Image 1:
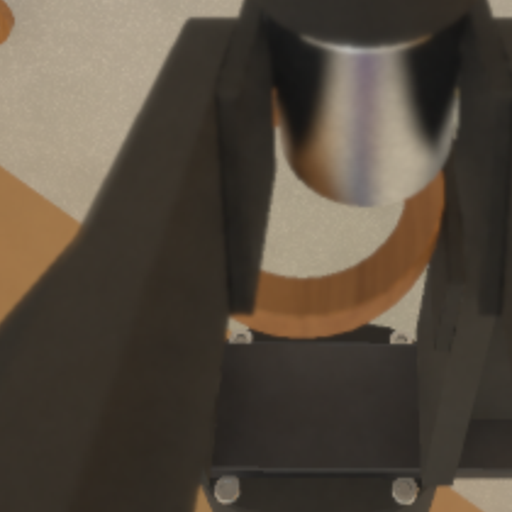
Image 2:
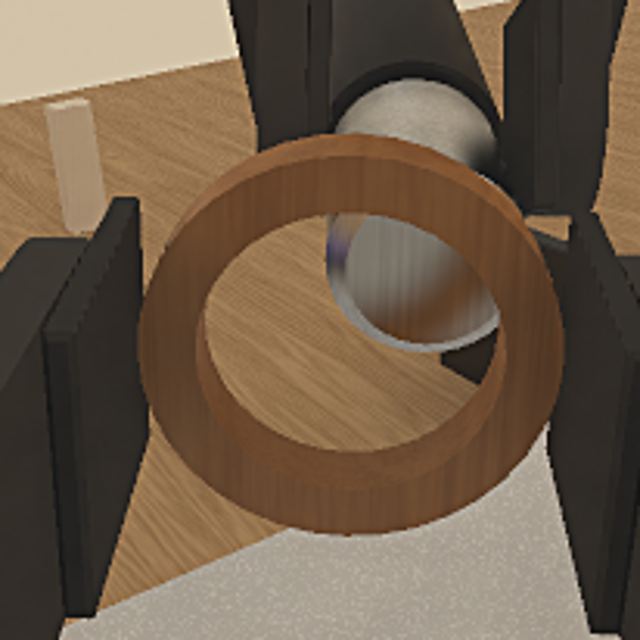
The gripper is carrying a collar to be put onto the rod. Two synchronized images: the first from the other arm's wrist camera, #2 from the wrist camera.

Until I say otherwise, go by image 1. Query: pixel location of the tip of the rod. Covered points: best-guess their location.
(365, 137)
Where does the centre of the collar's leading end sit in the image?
(306, 180)
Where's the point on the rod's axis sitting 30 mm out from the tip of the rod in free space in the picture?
(365, 249)
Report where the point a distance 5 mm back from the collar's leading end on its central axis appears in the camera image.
(307, 200)
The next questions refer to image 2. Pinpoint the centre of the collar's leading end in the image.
(351, 324)
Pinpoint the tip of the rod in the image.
(430, 269)
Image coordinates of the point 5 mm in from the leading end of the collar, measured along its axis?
(350, 352)
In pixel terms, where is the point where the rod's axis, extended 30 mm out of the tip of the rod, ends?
(458, 449)
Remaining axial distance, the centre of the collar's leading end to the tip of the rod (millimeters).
10.9 mm
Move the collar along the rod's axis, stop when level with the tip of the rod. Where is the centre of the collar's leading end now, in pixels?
(351, 270)
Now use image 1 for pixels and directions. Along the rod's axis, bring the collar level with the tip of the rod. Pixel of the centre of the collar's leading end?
(302, 135)
